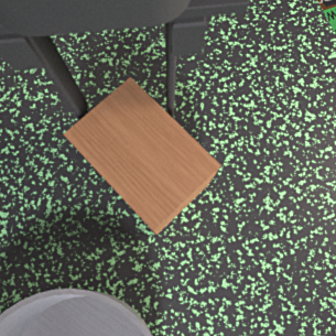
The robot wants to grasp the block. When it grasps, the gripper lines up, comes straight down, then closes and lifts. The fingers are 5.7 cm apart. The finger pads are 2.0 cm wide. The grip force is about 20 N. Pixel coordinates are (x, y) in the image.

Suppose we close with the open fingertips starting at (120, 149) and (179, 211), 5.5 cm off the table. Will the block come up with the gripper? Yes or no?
No
